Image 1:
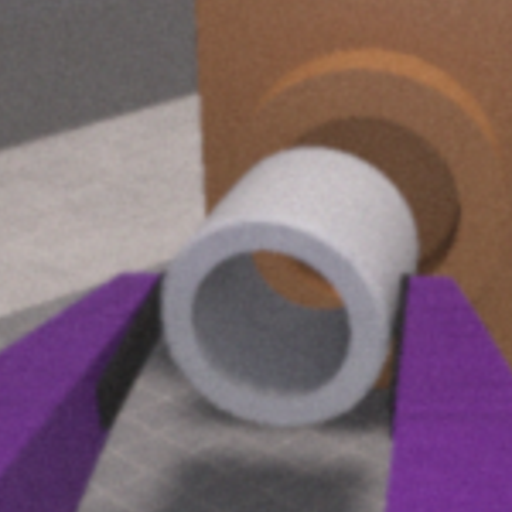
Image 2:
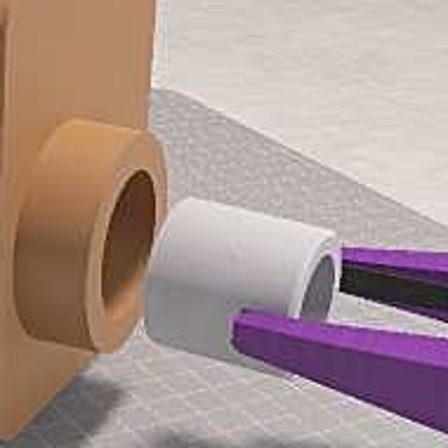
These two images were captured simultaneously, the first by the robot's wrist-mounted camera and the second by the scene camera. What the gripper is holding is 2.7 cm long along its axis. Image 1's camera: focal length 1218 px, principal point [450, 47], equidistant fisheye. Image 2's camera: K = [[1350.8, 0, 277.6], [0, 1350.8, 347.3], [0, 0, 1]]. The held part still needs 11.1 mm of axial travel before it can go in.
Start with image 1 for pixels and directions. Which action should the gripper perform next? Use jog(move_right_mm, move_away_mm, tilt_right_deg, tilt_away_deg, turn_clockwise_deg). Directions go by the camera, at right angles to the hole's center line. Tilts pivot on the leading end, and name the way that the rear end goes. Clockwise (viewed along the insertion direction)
jog(4.8, -2.5, 6, -2, 0)
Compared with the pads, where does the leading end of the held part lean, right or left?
right
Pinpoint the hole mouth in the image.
[362, 211]
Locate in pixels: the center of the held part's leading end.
[317, 245]
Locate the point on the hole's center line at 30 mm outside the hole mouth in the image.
[345, 291]
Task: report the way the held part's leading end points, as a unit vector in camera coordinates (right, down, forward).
[0.10, -0.20, 0.98]
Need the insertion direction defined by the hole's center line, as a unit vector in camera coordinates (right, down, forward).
[0.00, -0.19, 0.98]
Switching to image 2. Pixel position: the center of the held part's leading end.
[176, 271]
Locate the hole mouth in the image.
[129, 244]
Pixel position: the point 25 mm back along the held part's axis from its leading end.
[305, 304]
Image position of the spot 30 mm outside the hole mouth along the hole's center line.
[285, 276]
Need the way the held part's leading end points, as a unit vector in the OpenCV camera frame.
[-0.93, -0.25, 0.28]
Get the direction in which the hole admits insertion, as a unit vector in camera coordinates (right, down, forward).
[-0.96, -0.21, 0.19]
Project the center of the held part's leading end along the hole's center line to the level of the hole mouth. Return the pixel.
[118, 259]
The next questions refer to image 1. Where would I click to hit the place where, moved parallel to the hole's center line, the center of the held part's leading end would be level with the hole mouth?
[325, 218]
